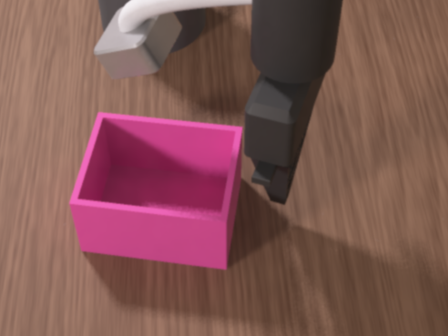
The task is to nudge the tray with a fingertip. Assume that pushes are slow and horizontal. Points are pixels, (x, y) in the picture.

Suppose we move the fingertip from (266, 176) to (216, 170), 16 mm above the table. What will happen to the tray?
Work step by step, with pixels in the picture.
In the picture, it goes mostly left.
The center of mass is at (161, 194). Projected to the push's height, it's at (162, 199).
The push's line passes above the center of mass.
Pushing left, above the center of mass, turns it counterclockwise.
Answer: It slides, and turns counterclockwise by about 5° (seen from above).
